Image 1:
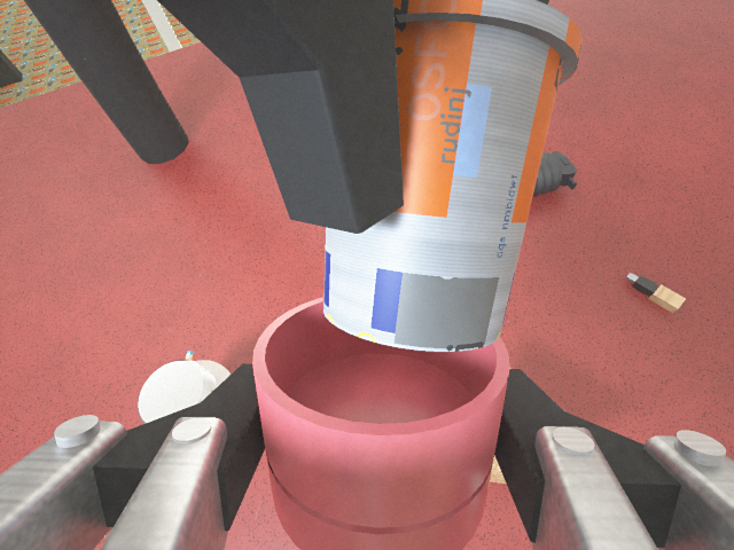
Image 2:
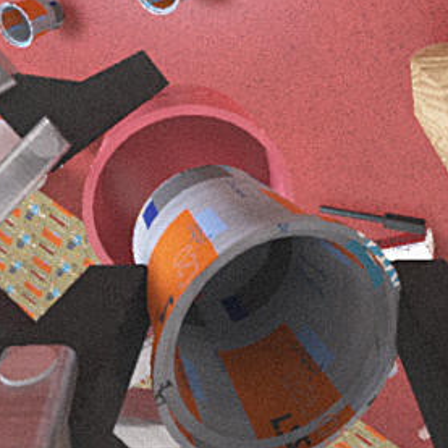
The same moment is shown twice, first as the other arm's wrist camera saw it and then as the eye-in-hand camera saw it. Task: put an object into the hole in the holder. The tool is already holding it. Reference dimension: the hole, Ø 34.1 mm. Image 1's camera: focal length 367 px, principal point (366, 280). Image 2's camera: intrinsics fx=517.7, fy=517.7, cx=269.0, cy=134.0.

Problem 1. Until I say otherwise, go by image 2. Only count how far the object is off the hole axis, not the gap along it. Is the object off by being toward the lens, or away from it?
Away from the lens, 3.9 mm.
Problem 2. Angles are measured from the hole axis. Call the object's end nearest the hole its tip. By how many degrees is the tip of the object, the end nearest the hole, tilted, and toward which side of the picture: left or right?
10.9° to the left
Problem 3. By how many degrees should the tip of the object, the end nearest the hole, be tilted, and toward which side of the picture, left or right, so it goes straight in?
10.9° to the right
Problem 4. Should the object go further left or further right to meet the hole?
left
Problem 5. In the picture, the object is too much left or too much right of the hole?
Too much right
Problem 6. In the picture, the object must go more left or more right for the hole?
More left
